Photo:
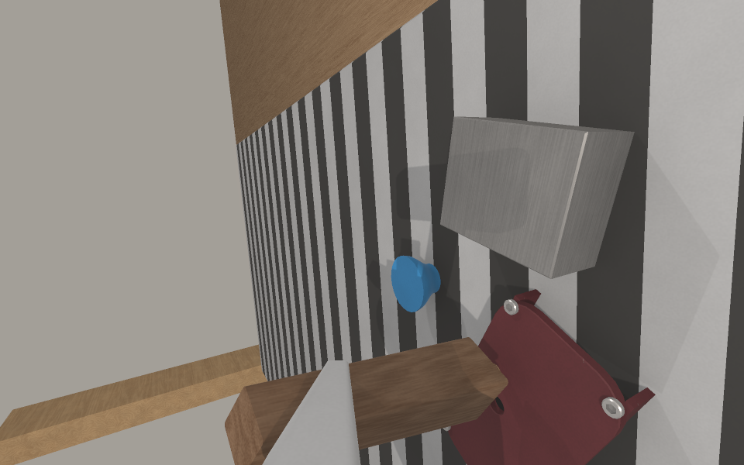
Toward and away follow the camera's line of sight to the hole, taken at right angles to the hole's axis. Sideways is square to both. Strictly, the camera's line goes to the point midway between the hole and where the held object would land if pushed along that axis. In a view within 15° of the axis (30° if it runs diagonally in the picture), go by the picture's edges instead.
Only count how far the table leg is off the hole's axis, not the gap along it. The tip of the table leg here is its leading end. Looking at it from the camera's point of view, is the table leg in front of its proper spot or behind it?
front

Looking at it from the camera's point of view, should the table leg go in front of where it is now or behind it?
behind

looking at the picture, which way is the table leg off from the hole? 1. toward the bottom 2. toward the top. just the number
2

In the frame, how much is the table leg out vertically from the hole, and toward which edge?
12.4 mm, toward the top edge

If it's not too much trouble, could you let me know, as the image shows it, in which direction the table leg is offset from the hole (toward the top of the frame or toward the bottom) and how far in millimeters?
Toward the top of the frame, 12.4 mm

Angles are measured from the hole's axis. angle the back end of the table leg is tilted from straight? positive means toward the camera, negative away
+20.7°

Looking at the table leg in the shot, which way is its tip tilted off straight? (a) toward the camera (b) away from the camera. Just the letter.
b

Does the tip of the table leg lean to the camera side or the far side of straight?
It leans to the far side, by 20.7°.

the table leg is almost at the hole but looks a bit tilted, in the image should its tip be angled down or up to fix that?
its tip should be angled up.

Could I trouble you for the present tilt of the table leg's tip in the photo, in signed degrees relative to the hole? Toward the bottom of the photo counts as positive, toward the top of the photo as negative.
+3.5°
